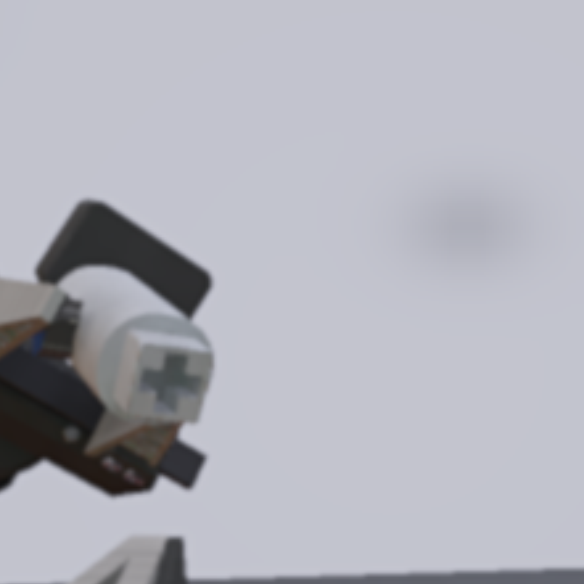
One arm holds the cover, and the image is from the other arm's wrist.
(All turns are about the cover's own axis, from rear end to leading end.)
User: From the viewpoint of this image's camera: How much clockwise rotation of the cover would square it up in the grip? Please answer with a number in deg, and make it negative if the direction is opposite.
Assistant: +23

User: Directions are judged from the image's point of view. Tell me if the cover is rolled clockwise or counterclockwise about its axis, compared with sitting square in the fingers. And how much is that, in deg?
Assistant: Counterclockwise, 23°
